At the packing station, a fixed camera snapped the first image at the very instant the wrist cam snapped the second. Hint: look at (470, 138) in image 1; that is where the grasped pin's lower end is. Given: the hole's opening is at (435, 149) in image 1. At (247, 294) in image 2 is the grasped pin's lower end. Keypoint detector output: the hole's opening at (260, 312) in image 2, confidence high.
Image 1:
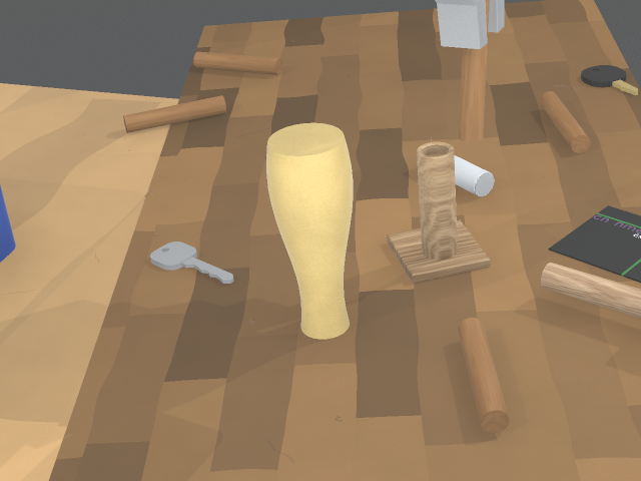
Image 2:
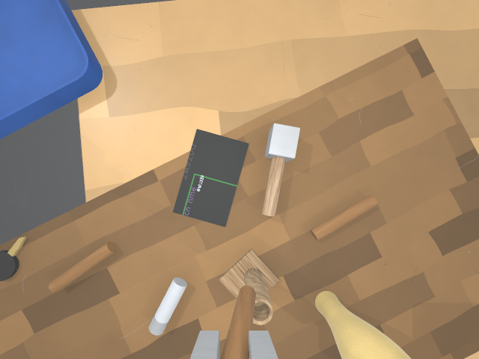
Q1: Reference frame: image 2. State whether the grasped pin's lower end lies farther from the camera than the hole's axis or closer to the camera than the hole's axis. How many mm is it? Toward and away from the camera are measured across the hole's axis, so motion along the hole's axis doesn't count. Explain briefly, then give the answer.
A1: Image 2: leading end at (247, 294), hole at (260, 312)
Image 1: leading end at (470, 138), hole at (435, 149)
Let g be the gap along the axis, d the offset away from image 2's camera, and s the offset to the right in image 2
s ≈ -6.7 mm
In image 2 it looks -11.8 mm out along the axis: 0.52 g + 0.85 d + 0.03 s = -11.8
In image 1 it looks 4.4 mm out along the axis: 0.9 g + 0.11 d - 0.42 s = 4.4
Solving: g = 3.7 mm, d = -15.9 mm
Answer: 15.9 mm closer
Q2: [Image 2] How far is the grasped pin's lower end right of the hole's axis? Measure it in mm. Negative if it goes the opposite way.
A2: -6.7
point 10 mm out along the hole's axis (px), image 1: (434, 130)
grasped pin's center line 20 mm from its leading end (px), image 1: (472, 97)
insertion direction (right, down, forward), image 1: [0.09, 0.86, 0.50]
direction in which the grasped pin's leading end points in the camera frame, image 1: [0.01, 0.93, 0.38]
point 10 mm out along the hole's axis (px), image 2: (262, 321)
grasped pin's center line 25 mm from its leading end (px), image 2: (243, 316)
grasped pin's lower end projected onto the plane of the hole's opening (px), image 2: (247, 291)
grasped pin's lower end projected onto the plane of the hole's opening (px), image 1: (471, 145)
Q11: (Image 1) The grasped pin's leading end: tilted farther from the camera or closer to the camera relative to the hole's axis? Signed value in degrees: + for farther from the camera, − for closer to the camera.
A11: -8
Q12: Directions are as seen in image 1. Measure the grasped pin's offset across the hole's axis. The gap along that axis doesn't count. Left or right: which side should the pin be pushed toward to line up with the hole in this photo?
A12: left
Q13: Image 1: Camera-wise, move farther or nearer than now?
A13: Nearer
